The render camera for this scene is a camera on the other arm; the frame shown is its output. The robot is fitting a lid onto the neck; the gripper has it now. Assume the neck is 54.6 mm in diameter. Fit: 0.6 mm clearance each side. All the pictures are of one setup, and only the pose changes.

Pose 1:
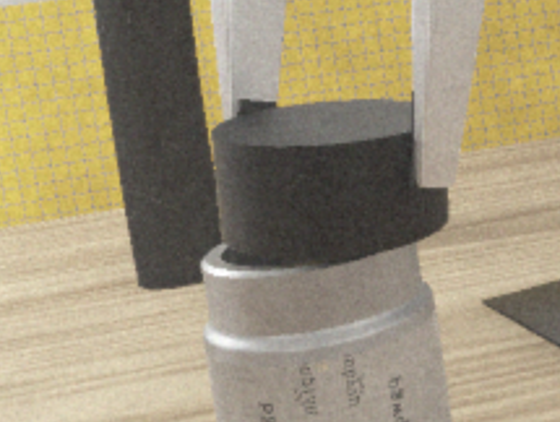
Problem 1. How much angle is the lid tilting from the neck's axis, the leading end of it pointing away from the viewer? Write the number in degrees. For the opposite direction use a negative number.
4
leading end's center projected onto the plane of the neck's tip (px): (338, 234)
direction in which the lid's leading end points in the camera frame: [0.06, 0.98, 0.17]

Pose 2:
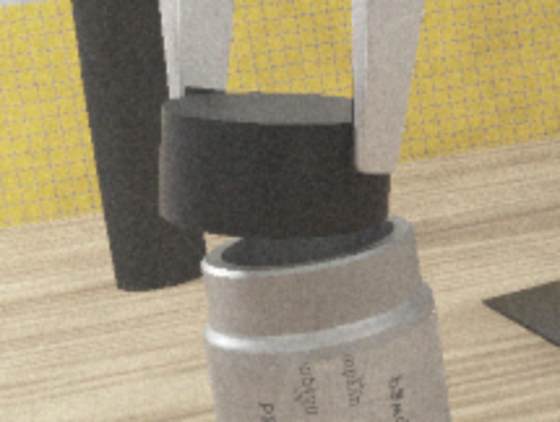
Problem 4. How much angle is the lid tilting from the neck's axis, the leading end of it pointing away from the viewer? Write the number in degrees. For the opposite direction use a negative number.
2
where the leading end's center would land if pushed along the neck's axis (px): (281, 240)
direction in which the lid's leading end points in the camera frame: [-0.05, 0.99, 0.12]

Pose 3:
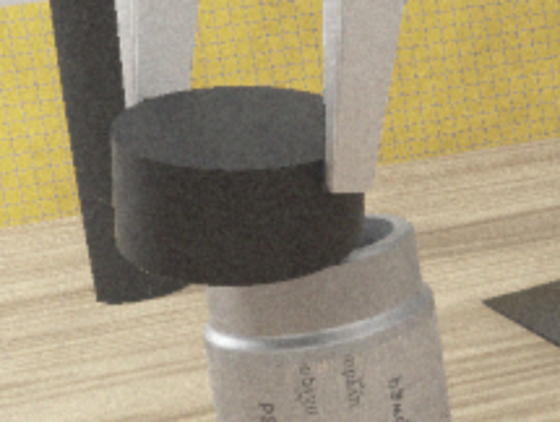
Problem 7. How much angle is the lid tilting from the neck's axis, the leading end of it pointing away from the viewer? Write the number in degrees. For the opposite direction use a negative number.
13
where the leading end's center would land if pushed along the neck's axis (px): (248, 263)
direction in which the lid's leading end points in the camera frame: [-0.06, 0.95, 0.30]

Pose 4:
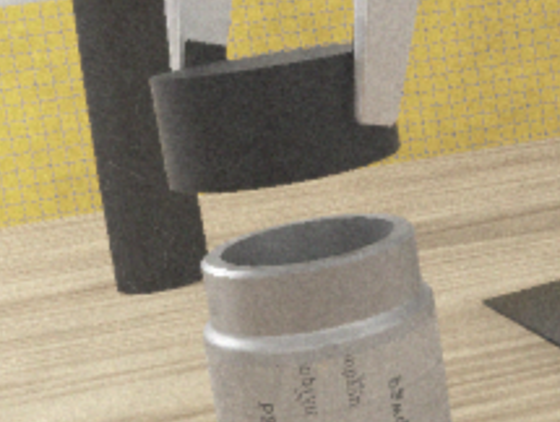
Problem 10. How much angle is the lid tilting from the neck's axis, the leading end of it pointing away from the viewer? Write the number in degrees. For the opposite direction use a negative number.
0
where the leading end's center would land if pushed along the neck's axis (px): (299, 242)
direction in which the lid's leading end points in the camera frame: [0.14, 0.98, 0.11]

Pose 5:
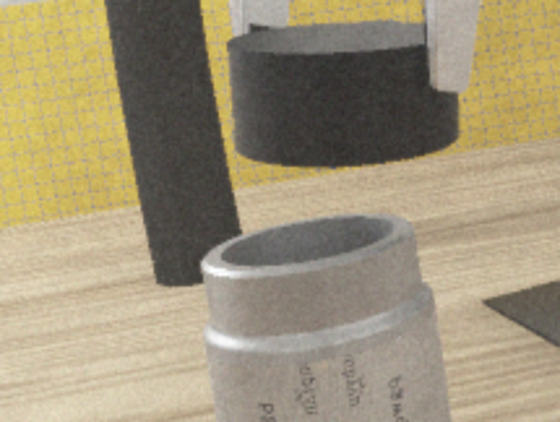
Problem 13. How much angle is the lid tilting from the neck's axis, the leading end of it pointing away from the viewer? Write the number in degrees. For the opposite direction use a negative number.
5
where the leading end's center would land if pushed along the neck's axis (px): (362, 226)
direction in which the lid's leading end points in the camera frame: [0.03, 0.98, 0.19]

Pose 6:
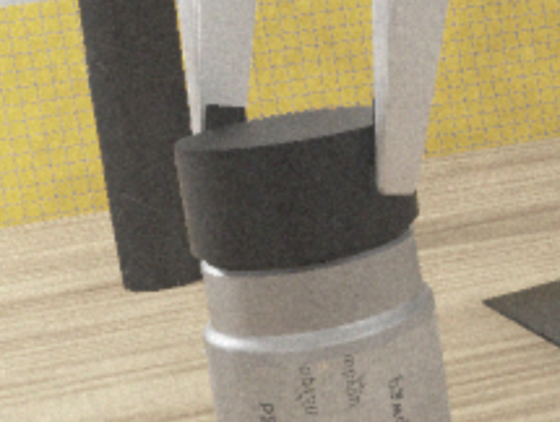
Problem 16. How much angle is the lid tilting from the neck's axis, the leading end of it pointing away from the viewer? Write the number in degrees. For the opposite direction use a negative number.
0
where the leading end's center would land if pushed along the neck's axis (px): (308, 239)
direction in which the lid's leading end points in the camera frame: [0.13, 0.98, 0.12]

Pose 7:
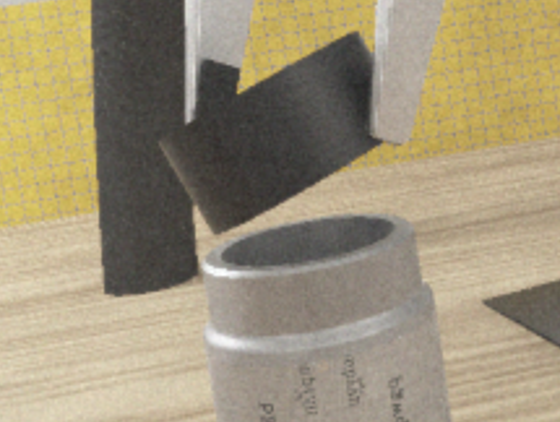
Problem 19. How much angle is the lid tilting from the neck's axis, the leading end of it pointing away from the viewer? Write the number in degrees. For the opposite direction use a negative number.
-6
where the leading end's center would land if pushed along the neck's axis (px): (322, 233)
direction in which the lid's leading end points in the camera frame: [0.49, 0.87, 0.08]

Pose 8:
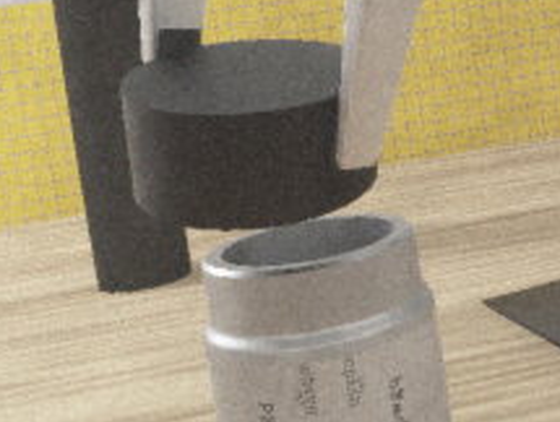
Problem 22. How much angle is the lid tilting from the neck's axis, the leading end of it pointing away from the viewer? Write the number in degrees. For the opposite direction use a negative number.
13
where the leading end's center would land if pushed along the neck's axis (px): (271, 255)
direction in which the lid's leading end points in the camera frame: [0.02, 0.95, 0.32]
